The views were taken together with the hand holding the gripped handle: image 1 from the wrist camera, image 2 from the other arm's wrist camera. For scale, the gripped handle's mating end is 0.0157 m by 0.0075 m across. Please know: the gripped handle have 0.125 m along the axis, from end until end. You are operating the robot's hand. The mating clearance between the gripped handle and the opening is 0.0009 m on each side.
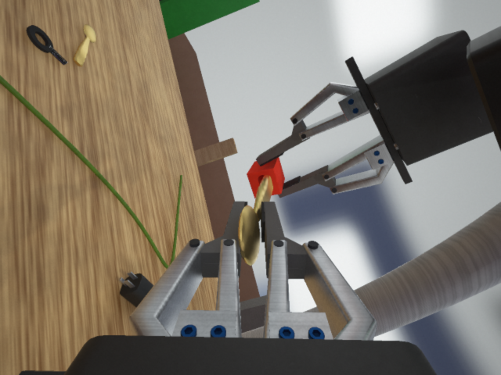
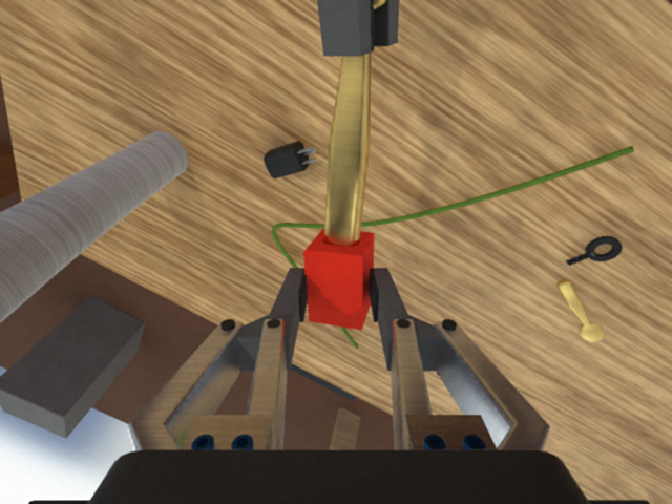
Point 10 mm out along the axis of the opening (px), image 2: (340, 220)
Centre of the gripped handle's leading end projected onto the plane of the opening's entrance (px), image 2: (341, 246)
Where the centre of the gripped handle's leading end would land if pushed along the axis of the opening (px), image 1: (268, 181)
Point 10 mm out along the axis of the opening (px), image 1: (262, 188)
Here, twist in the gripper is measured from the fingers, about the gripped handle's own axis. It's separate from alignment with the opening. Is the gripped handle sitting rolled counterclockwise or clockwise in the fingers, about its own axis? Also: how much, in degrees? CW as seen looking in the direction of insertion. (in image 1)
16° counterclockwise
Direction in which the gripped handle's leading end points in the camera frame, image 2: [-0.07, 0.84, 0.54]
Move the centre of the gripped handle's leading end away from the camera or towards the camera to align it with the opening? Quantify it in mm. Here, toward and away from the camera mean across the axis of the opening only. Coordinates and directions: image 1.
4.0 mm away
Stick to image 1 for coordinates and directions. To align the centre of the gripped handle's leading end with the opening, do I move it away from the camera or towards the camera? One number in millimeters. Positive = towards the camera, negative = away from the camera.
-4.0
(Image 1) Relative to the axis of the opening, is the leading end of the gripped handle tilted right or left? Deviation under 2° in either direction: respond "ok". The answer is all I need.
ok
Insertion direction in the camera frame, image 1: [0.21, -0.40, 0.89]
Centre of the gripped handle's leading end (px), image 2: (341, 242)
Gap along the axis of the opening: 1.8 mm
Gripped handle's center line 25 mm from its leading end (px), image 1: (265, 189)
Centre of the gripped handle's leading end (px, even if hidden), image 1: (268, 182)
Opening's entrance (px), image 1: (264, 183)
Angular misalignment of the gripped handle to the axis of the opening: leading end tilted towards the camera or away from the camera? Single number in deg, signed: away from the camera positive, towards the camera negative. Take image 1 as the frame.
9
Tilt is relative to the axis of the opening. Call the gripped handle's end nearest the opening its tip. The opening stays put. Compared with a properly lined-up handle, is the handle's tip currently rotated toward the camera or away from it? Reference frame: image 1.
The tip is rotated 9° away from the camera.
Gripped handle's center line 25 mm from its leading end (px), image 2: (345, 189)
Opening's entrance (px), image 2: (341, 241)
